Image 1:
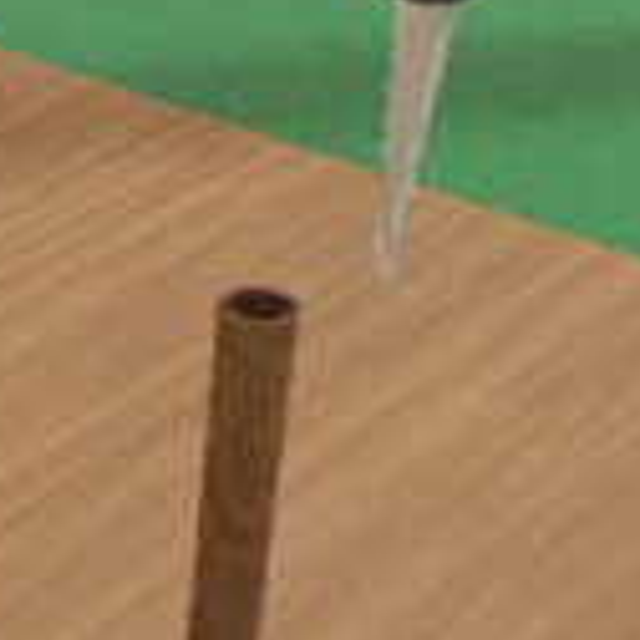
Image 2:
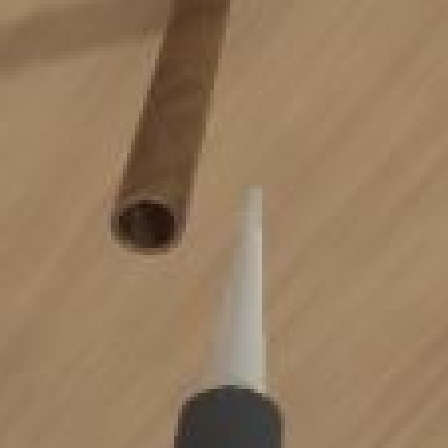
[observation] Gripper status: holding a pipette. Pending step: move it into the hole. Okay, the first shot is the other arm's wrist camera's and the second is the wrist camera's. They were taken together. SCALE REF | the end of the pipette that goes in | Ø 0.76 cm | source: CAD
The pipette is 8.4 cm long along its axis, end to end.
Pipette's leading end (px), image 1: (378, 287)
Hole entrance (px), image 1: (259, 305)
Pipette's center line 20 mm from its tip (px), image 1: (400, 160)
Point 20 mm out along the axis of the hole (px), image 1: (273, 175)
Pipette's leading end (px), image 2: (254, 191)
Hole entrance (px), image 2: (147, 224)
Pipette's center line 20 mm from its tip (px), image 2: (245, 280)
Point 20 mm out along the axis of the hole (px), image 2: (126, 310)
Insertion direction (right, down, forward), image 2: [0.00, -0.44, 0.90]
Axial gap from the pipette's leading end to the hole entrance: 0.2 mm
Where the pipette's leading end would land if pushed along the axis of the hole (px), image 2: (254, 190)
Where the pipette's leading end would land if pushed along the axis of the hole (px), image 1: (378, 288)
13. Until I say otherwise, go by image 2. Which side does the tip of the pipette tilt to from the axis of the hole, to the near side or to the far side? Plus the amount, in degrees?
3 degrees to the near side
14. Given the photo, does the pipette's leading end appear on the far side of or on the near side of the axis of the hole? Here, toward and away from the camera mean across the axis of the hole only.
Near side
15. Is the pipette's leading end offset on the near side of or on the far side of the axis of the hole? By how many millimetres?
9.5 mm to the near side
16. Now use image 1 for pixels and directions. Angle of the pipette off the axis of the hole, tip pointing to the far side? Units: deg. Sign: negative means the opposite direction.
3
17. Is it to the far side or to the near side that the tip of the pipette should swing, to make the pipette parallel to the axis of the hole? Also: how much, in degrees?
3 degrees to the near side
